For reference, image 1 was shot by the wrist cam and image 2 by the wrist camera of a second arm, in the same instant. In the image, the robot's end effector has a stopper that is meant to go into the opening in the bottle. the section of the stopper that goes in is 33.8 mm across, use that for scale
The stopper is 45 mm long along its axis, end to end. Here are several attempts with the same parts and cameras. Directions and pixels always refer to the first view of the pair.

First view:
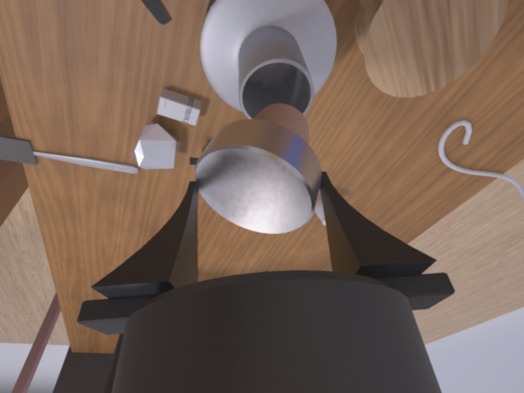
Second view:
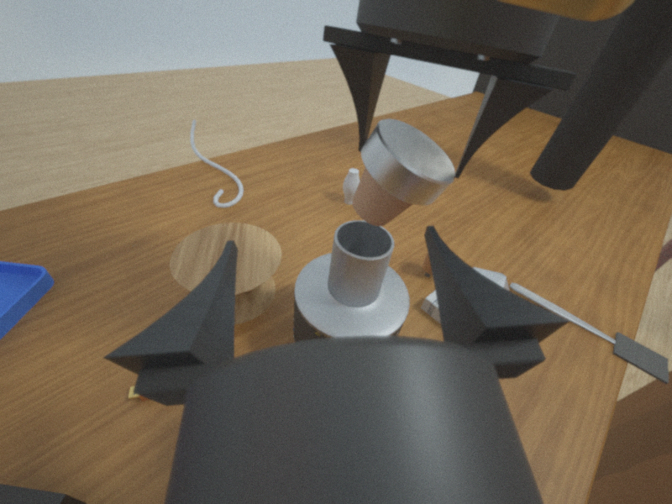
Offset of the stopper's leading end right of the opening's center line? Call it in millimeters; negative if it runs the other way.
0.0

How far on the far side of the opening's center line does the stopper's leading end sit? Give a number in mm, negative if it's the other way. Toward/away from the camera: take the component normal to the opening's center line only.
6.2
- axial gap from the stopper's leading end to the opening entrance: 17.4 mm

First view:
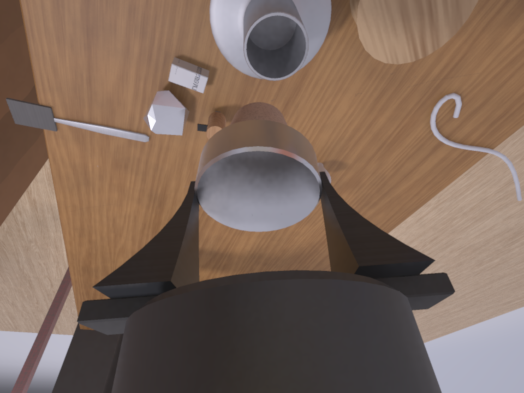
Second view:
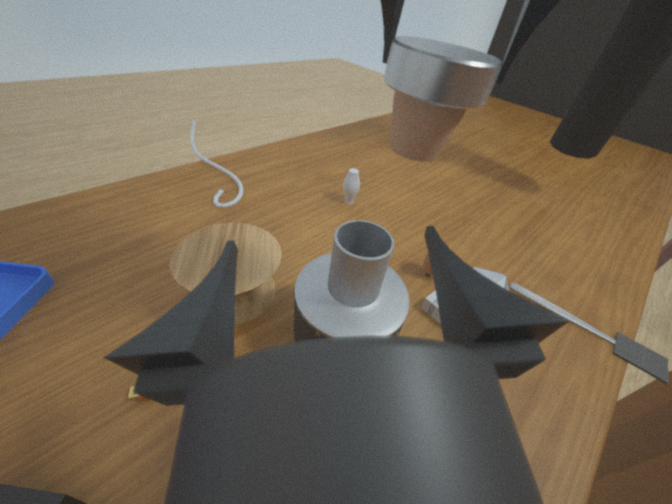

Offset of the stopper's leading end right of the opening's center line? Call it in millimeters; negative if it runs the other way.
-13.8

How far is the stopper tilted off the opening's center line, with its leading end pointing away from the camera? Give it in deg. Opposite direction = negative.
-1

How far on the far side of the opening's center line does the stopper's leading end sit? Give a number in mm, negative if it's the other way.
12.0
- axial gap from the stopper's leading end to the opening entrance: 55.6 mm

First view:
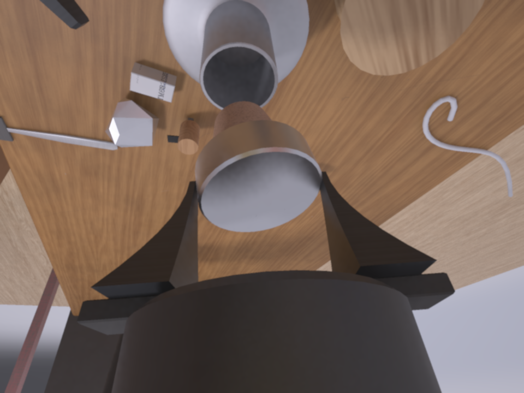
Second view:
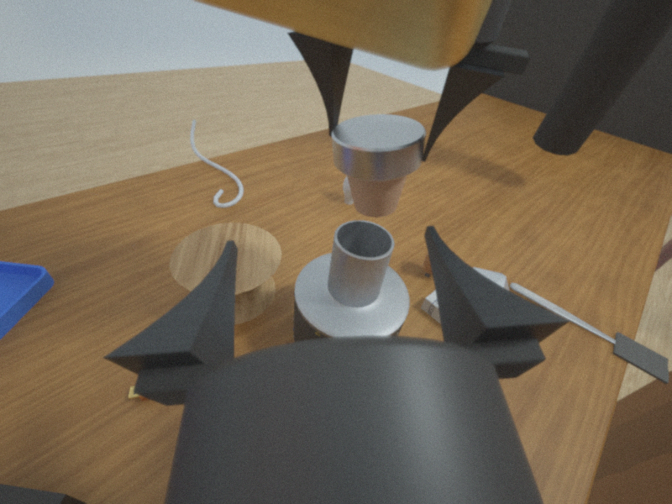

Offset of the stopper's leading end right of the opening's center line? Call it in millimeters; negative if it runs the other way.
0.3

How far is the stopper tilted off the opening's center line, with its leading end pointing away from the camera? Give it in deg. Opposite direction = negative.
4

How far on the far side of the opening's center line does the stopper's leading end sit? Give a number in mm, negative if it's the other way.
10.5
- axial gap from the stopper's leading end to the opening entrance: 18.6 mm

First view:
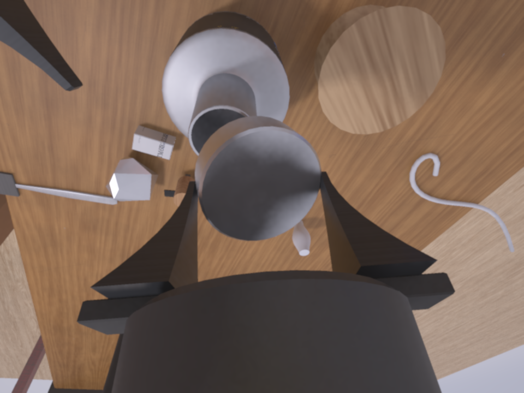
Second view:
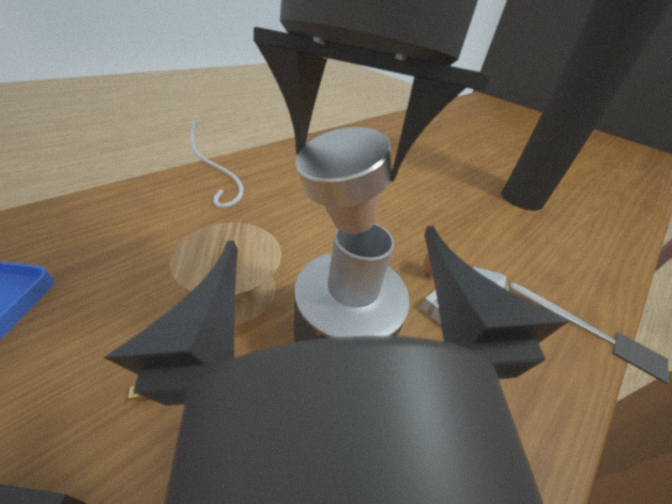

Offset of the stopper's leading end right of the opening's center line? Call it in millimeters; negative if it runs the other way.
7.5

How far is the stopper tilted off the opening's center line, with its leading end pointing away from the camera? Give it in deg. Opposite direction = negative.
14

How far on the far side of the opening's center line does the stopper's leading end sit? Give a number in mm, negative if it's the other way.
-2.4
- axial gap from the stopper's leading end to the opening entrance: 12.8 mm
